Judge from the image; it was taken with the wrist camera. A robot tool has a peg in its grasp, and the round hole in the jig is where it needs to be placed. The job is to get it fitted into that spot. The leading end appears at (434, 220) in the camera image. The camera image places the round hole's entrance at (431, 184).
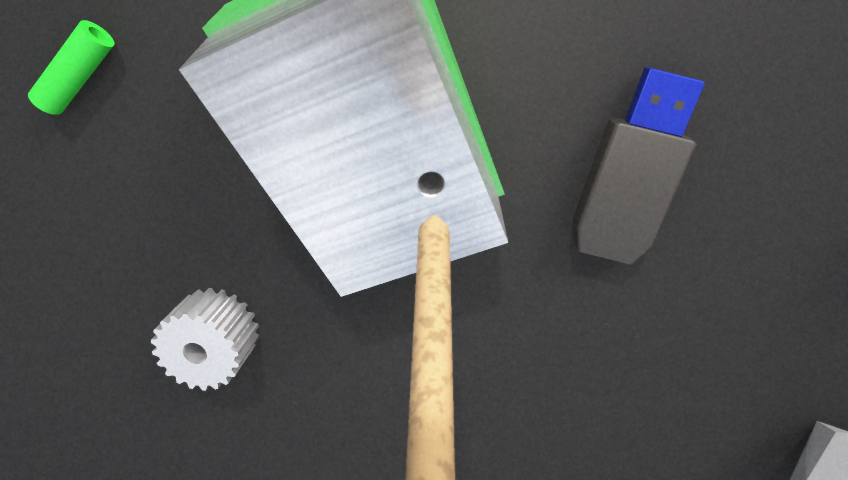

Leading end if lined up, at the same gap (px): (434, 248)
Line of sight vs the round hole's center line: 32.5°
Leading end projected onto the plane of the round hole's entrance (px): (431, 158)
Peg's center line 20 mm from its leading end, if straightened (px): (438, 308)
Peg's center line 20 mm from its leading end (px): (432, 309)
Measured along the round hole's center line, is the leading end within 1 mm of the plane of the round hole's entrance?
No
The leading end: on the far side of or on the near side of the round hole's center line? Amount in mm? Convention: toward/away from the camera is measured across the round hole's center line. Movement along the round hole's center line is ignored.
5.8 mm to the near side
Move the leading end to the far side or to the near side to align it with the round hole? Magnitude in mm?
5.8 mm to the far side
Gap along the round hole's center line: 20.2 mm
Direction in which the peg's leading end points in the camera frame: [0.02, -0.63, 0.78]
